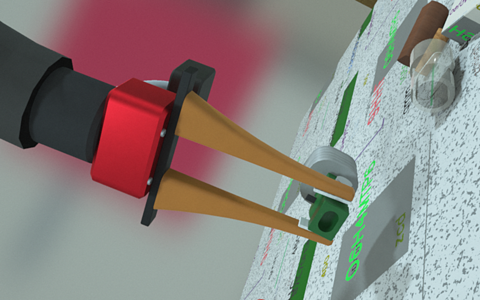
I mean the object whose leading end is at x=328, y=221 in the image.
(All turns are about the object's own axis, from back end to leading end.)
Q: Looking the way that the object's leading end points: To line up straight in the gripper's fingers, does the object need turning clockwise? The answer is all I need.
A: Yes
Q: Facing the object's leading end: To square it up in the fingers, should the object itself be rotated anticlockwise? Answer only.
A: Yes
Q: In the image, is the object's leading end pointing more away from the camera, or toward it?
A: Toward
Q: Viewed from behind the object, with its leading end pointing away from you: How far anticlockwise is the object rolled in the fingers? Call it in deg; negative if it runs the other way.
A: +8
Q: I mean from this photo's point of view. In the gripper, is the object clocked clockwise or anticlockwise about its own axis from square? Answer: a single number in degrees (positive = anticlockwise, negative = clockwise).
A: -8
